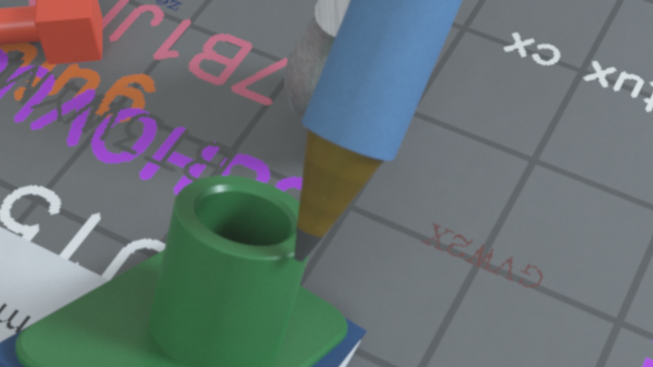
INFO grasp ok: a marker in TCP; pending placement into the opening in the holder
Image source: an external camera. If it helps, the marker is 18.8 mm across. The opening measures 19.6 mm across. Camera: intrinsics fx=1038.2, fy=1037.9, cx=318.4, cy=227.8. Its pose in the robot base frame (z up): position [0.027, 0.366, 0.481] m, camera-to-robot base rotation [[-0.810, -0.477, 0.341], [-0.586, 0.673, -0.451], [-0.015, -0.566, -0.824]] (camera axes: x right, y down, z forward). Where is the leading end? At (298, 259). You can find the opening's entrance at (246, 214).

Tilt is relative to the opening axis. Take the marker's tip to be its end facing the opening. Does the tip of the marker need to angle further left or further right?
Further right

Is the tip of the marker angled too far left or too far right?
Too far left

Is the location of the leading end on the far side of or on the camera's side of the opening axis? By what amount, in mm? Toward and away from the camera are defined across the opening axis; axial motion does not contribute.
camera's side, 11.4 mm

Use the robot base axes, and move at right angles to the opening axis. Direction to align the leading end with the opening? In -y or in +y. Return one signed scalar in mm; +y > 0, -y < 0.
-4.1

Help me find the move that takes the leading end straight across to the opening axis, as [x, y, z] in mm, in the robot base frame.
[16.2, -4.1, -2.1]

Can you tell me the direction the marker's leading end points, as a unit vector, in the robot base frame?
[-0.04, 0.71, -0.71]

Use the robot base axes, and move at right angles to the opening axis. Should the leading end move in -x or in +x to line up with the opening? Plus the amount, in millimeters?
+x, 16.2 mm

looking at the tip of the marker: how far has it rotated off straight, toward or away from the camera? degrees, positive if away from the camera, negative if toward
-18°

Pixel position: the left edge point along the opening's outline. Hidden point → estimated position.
(199, 201)

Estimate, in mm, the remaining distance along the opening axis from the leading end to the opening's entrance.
0.5 mm

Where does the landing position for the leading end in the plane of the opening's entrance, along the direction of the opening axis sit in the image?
(297, 261)

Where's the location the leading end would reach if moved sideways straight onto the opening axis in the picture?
(246, 212)

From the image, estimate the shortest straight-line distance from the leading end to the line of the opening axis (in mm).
16.8 mm
